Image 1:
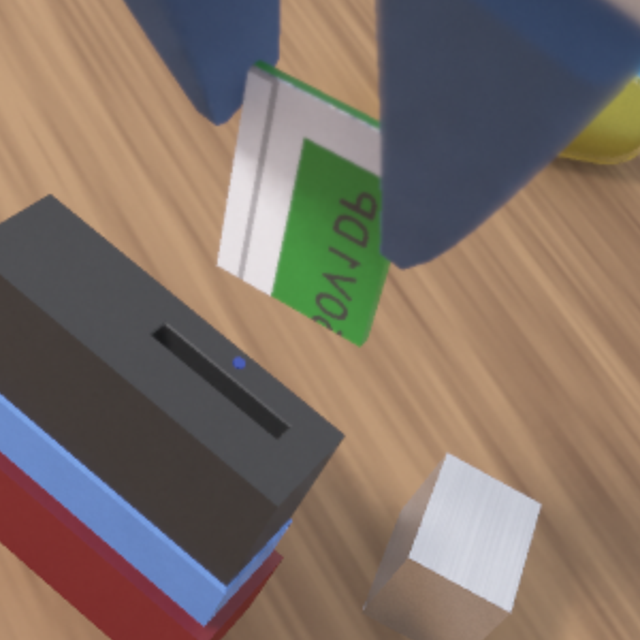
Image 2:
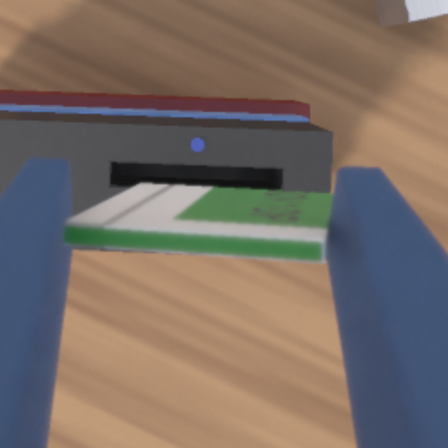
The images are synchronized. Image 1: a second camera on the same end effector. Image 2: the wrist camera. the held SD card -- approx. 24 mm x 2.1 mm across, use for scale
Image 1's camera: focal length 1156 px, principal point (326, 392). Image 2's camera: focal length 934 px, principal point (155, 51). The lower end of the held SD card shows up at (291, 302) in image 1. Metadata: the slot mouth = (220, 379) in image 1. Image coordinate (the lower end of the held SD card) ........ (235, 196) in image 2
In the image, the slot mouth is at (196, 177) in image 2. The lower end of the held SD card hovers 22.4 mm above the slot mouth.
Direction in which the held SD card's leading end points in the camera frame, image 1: [-0.19, 0.69, 0.70]
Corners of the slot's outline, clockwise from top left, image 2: (110, 162), (282, 168), (282, 192), (110, 185)
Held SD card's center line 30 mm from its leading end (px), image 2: (192, 238)
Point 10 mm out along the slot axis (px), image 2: (198, 185)
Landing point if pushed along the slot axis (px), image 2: (224, 175)
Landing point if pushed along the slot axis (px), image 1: (242, 395)
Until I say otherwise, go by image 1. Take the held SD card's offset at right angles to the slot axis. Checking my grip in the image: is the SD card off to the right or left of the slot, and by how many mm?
Right, 4.1 mm
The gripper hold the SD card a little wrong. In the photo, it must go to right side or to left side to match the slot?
Left side
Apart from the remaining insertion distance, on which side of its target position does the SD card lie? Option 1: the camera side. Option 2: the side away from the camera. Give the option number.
1
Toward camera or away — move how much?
0.8 mm away from the camera.
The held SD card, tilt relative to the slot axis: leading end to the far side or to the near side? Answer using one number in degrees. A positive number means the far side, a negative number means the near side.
-3
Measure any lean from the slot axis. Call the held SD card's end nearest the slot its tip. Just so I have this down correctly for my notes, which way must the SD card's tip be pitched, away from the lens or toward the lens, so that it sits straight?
Away
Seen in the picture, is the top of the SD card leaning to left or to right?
left
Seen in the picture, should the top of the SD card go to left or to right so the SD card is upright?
right
